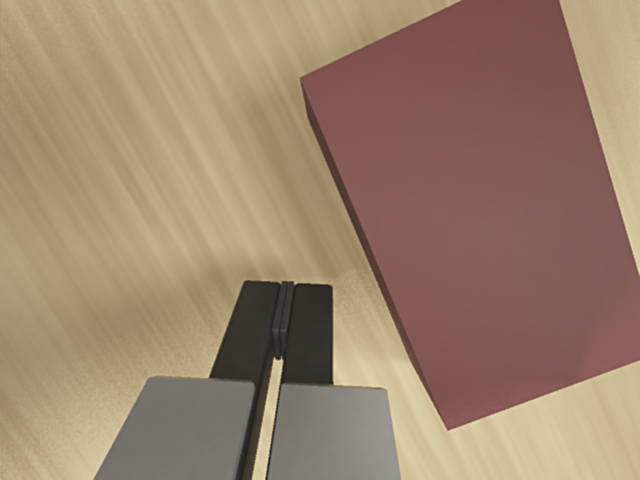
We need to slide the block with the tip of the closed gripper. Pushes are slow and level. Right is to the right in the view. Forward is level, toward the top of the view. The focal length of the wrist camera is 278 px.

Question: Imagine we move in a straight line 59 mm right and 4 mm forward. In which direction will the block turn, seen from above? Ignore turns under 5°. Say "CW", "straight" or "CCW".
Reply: CCW
